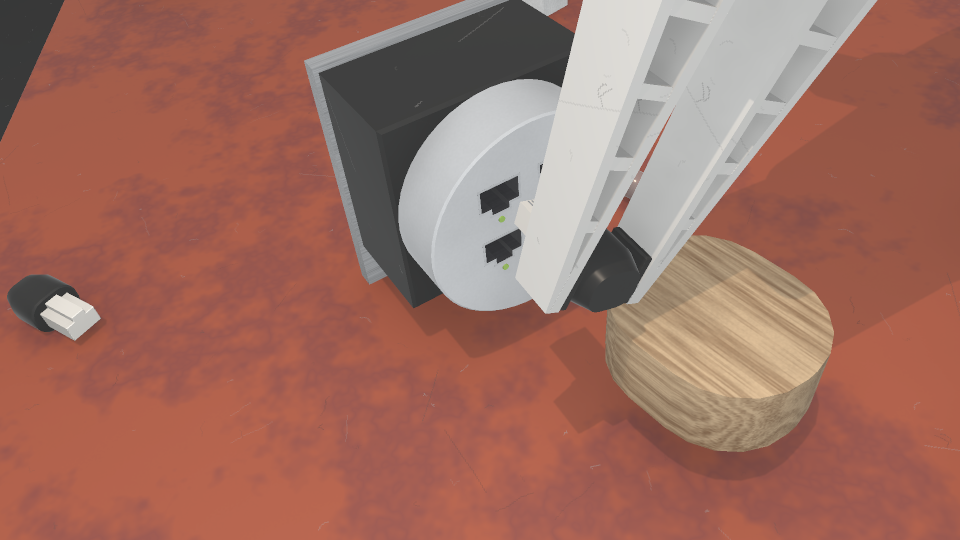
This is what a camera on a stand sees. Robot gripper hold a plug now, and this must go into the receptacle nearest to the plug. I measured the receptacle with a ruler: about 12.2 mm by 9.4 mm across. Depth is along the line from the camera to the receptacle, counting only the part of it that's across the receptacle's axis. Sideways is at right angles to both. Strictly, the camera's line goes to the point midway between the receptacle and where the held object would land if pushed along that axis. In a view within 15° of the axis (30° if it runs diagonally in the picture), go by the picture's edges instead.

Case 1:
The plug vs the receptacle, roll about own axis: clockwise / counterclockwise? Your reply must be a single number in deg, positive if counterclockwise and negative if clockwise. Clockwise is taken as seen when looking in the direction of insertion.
-17

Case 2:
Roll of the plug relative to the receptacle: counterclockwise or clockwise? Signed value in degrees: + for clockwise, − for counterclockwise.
17

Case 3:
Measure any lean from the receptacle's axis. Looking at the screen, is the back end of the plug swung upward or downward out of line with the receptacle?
downward

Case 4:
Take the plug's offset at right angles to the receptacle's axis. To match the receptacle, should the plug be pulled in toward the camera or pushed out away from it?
Pushed out
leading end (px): [535, 208]
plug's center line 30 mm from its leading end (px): [606, 282]
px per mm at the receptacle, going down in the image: 3.7
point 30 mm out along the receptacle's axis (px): [567, 258]
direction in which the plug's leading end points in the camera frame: [-0.50, -0.62, 0.61]
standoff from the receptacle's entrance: 1.43 cm
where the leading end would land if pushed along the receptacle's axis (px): [504, 180]
